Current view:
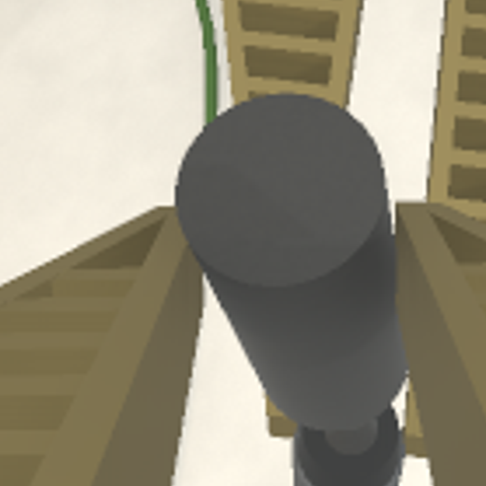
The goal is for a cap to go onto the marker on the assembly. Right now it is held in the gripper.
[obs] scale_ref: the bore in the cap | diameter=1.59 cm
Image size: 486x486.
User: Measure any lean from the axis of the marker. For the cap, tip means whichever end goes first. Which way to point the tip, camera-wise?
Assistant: Toward the camera.
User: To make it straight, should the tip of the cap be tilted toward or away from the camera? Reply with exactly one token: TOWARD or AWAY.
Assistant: TOWARD
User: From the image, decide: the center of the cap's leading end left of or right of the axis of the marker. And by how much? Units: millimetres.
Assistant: left, 2.9 mm
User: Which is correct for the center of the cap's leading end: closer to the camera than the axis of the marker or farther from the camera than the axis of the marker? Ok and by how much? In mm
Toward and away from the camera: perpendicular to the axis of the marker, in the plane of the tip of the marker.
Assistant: farther, 1.7 mm
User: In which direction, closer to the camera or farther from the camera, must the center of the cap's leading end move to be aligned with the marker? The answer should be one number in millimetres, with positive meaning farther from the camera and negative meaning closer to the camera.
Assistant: -1.7
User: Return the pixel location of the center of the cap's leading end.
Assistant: (333, 353)
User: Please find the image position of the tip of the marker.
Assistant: (351, 414)
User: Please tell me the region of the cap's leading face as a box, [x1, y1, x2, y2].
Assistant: [256, 279, 410, 431]
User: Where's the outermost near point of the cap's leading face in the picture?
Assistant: (327, 431)
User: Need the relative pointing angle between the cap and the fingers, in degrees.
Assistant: 39.9°
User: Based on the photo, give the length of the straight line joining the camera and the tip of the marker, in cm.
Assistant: 16.9 cm
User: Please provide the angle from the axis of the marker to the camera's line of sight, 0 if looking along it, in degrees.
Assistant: 17.9°
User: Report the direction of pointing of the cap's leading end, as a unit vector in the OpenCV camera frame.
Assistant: [0.12, 0.52, 0.85]
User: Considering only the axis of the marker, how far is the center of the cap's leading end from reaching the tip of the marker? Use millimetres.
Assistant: 17.3 mm
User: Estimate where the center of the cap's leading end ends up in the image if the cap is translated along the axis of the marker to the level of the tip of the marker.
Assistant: (331, 399)
